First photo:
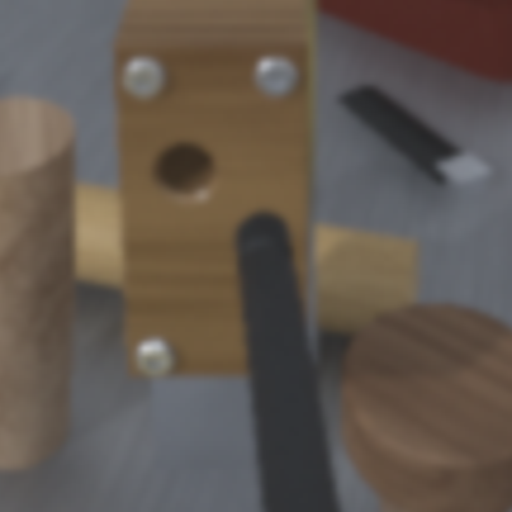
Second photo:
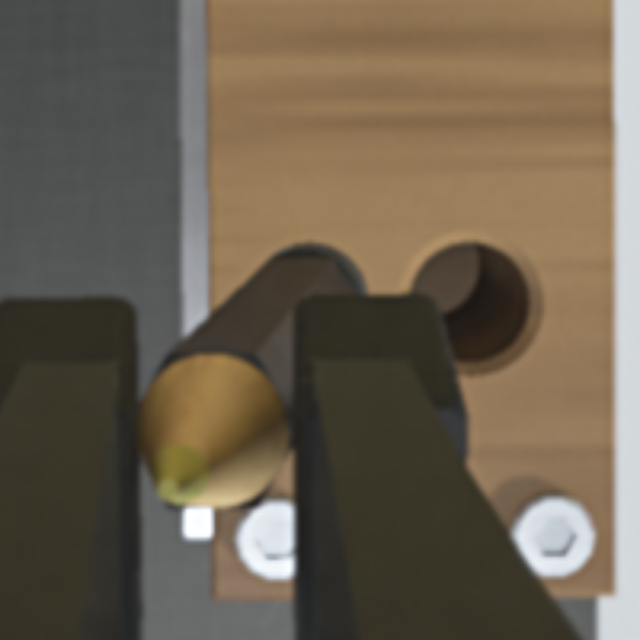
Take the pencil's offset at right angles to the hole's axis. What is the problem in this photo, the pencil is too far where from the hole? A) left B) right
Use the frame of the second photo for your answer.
A
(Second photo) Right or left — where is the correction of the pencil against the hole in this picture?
Right
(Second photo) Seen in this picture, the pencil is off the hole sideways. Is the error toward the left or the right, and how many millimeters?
Toward the left, 13.8 mm
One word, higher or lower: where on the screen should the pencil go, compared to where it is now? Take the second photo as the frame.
lower
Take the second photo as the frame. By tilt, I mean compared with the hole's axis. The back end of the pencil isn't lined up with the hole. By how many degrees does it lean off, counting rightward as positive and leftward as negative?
-6°
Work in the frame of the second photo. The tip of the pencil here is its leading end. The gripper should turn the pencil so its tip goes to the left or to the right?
So the tip goes to the left.
